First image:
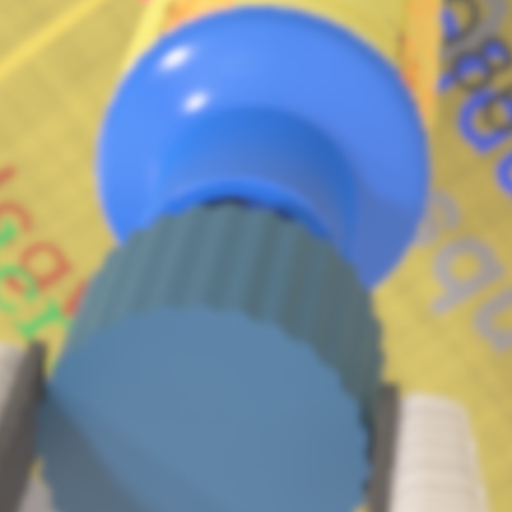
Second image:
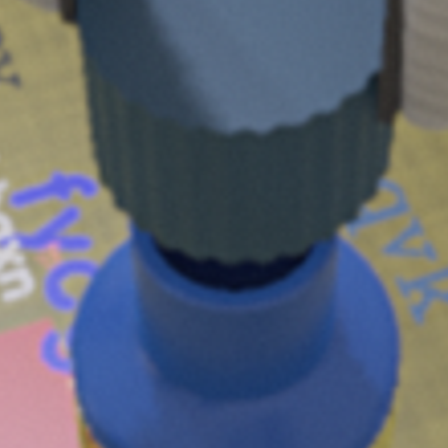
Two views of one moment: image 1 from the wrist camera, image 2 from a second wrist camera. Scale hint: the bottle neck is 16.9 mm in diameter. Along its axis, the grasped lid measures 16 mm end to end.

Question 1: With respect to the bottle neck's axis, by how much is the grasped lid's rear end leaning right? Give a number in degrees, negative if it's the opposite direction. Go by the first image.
-1

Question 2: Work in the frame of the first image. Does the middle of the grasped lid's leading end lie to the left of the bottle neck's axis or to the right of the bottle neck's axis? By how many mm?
right, 0.6 mm
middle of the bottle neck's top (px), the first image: (238, 277)
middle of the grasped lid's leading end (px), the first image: (230, 346)
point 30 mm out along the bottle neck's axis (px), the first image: (191, 480)
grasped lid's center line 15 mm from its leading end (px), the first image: (201, 451)
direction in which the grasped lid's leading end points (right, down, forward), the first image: [0.13, -0.51, 0.85]
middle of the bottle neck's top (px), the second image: (235, 217)
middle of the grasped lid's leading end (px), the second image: (242, 135)
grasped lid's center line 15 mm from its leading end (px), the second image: (238, 8)
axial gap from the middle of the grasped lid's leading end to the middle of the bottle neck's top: 11.3 mm
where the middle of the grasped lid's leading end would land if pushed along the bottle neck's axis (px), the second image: (242, 219)
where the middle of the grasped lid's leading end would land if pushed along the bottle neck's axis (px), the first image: (245, 277)
